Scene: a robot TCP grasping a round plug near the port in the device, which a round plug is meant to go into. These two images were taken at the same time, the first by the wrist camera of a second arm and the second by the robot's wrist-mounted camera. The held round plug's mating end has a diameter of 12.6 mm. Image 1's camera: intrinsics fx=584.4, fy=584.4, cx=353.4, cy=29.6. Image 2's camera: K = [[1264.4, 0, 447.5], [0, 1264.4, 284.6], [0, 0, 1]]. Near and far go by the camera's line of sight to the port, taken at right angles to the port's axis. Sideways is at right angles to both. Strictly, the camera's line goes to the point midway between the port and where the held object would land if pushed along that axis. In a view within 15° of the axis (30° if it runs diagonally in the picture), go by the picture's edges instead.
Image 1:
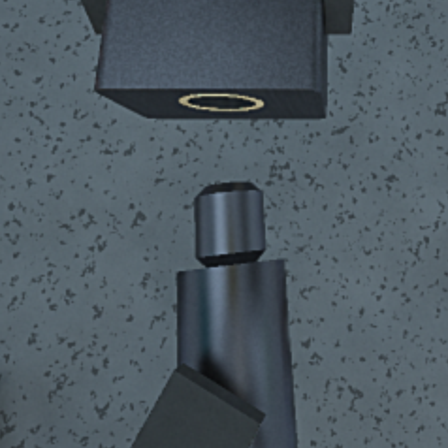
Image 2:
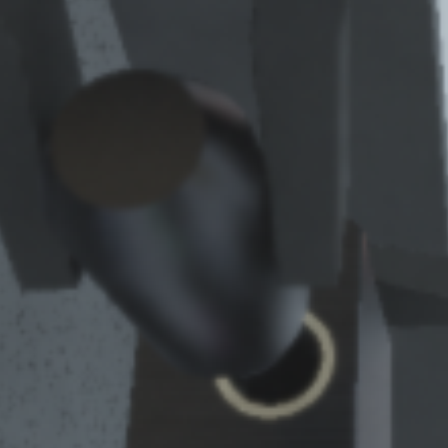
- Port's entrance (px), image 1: (222, 102)
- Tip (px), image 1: (228, 185)
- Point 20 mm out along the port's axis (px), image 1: (214, 209)
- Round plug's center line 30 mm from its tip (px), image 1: (235, 365)
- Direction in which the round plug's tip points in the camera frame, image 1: [-0.11, -0.93, 0.35]
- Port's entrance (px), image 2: (273, 359)
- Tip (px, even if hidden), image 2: (244, 330)
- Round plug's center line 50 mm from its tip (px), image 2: (145, 166)
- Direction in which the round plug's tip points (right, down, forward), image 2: [0.01, 0.31, 0.95]
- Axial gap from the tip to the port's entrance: 16 mm
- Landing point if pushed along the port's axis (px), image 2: (267, 375)
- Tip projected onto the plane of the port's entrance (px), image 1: (233, 103)
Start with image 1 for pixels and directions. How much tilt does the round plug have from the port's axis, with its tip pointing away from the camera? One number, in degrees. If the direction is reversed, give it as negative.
3
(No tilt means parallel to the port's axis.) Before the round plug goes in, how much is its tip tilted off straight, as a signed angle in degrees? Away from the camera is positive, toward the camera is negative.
+3°
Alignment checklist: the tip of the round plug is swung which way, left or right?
left
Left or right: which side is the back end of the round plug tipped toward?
Right
